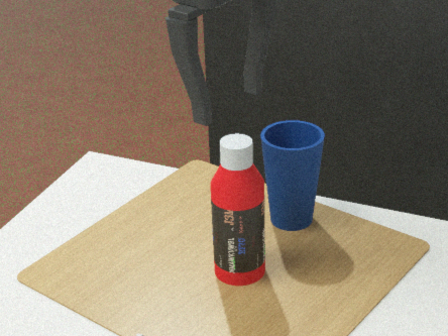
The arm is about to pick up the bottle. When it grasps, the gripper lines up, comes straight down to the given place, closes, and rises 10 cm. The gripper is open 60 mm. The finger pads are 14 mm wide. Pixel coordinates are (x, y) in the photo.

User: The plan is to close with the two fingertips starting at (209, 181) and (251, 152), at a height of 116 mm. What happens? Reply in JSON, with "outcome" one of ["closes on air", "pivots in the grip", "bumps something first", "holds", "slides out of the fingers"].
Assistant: {"outcome": "holds"}
